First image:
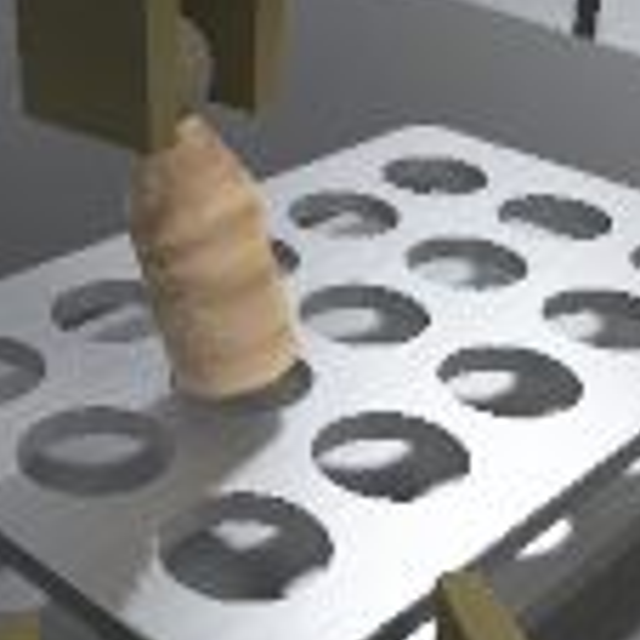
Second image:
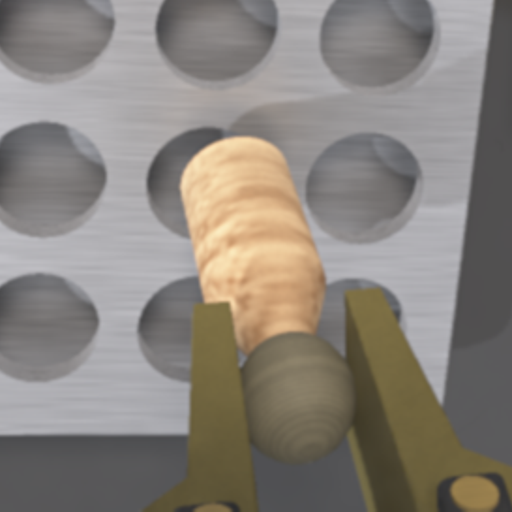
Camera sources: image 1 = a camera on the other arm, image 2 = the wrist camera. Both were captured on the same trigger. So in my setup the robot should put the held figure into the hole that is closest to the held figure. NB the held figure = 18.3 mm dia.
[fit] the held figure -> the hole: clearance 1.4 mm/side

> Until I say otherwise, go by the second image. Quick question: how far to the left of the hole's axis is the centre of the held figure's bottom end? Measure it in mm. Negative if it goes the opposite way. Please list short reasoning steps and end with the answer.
Leading end at (234, 179), hole at (207, 184)
Gap along the axis ≈ 4.4 mm
Pushed straight in, it lands at (232, 168)
Its miss has a component of 27.5 px right
Scale that way ≈ 5.81 px/mm
Offset = 27.5 / 5.81 = 4.7 mm
Final answer: -4.7
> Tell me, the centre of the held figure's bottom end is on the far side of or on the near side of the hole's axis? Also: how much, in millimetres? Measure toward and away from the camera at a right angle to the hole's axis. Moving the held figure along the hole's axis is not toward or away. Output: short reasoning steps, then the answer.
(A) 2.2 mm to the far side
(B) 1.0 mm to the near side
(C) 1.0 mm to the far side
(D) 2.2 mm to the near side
The second image: leading end at (234, 179), hole at (207, 184)
The first image: leading end at (237, 367), hole at (241, 375)
Let g be the gap along the axis, d the offset away from the second image's camera, and s the offset to the right in the second image
s ≈ 4.7 mm
In the second image it looks -0.3 mm out along the axis: 0.42 g + 0.91 d - 0.03 s = -0.3
In the first image it looks 1.2 mm out along the axis: 0.86 g + 0.26 d - 0.43 s = 1.2
Solving: g = 4.4 mm, d = -2.2 mm
Final answer: D
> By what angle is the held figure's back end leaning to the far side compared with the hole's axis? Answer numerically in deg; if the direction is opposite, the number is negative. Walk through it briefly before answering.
Leading end at (234, 179)
50 mm back along its center line: (305, 433)
If it were straight, that would be at (265, 349)
The difference has a component of 101.3 px to the far side
At about 6.98 px/mm, that's 101.3 / 6.98 = 14.5 mm
Its back end leans asin(14.5 / 50) = 17° that way, so its leading end points to the near side
Final answer: 17
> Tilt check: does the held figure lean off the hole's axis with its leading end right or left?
left
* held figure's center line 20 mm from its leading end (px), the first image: (199, 236)
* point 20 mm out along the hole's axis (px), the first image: (244, 250)
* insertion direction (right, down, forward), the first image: [-0.02, 0.93, 0.36]
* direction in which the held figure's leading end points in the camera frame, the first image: [0.27, 0.93, 0.25]
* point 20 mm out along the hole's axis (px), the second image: (214, 240)
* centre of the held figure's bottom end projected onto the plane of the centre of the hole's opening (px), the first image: (237, 394)
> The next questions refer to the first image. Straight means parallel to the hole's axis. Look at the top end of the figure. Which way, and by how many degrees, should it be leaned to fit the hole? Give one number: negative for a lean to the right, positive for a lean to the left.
-17°
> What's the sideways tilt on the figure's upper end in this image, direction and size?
Left, 17°
